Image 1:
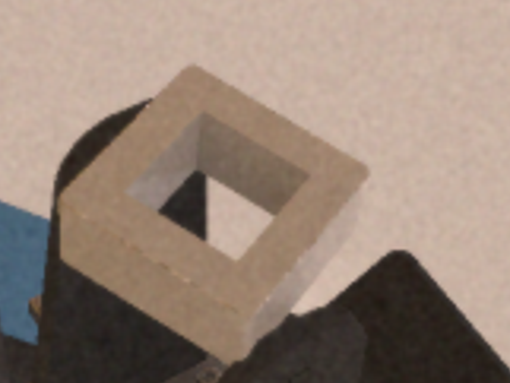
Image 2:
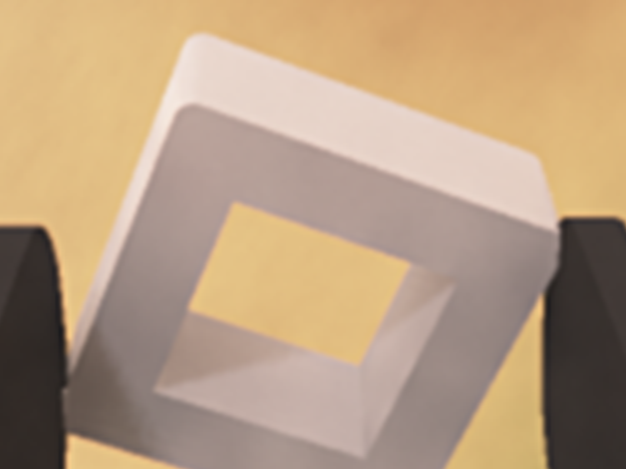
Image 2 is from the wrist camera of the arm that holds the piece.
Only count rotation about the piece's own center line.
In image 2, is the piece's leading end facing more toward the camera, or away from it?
Away

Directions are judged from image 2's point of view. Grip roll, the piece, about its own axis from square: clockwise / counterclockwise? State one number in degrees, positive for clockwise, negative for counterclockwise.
23

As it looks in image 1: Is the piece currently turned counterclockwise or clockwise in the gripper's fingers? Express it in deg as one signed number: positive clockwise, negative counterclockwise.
-23
